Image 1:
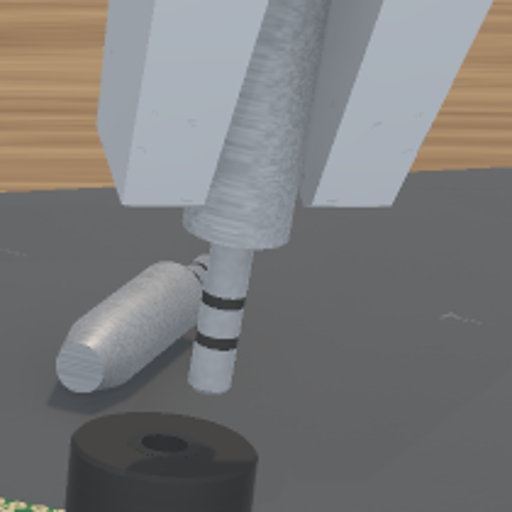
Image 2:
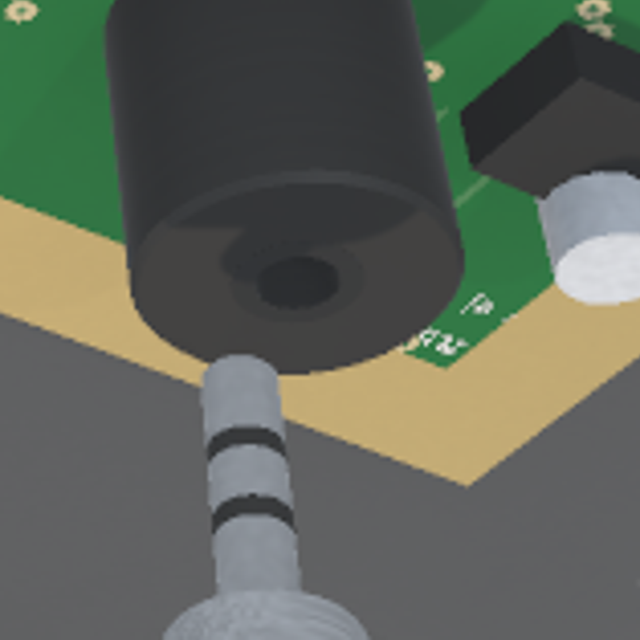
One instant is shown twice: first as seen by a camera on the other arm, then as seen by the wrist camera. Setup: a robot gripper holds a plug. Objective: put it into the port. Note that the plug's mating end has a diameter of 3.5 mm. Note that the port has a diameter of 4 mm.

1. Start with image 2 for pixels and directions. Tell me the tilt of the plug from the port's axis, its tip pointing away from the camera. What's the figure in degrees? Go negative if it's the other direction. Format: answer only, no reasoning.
3
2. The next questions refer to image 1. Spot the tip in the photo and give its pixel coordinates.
(208, 389)
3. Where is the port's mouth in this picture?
(164, 443)
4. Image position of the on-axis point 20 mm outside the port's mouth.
(188, 211)
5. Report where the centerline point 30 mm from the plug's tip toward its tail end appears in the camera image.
(268, 37)
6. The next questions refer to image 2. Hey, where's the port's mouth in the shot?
(297, 282)
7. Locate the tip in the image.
(238, 370)
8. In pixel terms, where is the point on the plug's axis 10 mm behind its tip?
(256, 565)
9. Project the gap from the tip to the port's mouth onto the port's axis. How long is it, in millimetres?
4.7 mm
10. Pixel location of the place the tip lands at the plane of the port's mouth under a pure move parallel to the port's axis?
(226, 283)
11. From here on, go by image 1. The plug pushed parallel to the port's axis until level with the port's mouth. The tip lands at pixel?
(202, 442)
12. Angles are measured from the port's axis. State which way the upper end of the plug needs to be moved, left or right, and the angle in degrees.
Left, 3 degrees
